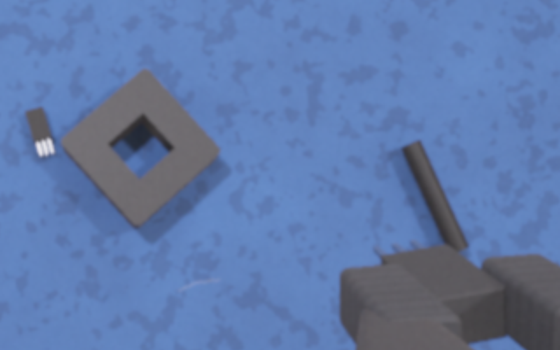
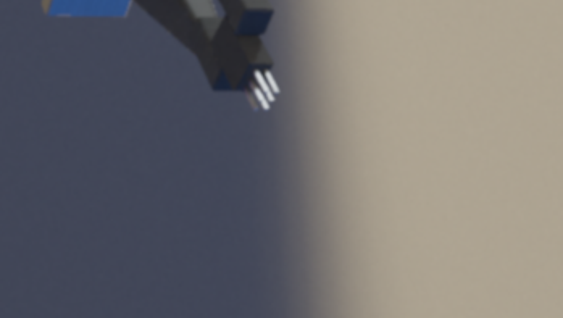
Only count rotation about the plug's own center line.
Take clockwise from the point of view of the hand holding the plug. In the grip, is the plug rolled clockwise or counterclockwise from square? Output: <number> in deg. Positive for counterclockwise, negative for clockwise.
+4.9
